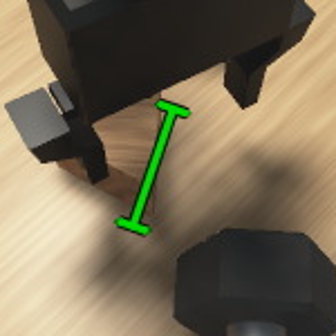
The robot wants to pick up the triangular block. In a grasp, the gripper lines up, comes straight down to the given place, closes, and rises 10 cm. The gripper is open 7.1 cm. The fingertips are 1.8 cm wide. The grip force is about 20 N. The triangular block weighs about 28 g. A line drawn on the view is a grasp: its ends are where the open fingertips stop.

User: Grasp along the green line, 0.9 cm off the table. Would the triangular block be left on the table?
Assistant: No
